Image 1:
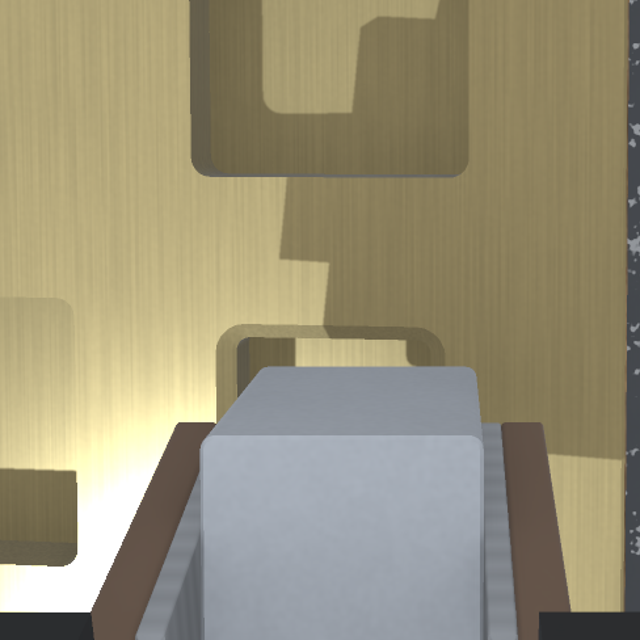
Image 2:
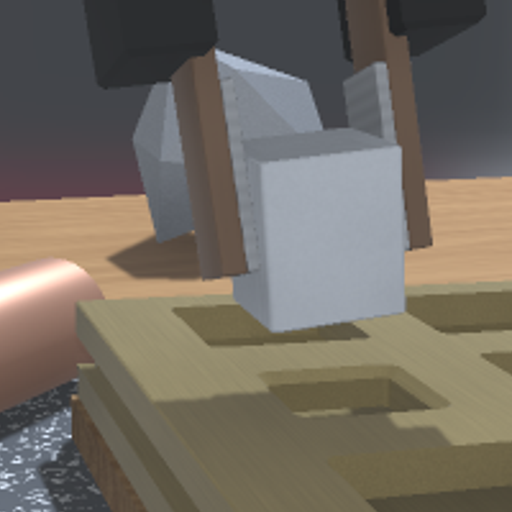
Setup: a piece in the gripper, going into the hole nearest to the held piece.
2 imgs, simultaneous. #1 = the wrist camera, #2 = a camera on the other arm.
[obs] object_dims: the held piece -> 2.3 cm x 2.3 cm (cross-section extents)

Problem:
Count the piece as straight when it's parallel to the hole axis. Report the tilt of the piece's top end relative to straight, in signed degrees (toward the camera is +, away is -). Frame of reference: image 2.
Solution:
+3°
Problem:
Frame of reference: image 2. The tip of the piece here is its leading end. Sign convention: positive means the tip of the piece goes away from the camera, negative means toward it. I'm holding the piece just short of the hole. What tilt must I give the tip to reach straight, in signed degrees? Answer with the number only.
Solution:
-3
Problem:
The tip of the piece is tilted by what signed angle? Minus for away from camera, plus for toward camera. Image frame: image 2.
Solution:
-3°
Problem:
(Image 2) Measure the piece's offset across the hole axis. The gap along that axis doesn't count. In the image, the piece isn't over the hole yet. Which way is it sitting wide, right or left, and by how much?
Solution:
Left, 6.4 mm
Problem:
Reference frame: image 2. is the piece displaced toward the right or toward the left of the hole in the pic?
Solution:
toward the left
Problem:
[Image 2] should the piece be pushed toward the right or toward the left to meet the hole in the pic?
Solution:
toward the right
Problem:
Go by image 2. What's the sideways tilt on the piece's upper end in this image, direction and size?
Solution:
Left, 5°
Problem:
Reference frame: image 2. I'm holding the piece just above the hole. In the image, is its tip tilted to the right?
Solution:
Yes
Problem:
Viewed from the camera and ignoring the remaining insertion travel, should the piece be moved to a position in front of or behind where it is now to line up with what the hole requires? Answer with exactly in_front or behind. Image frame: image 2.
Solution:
behind
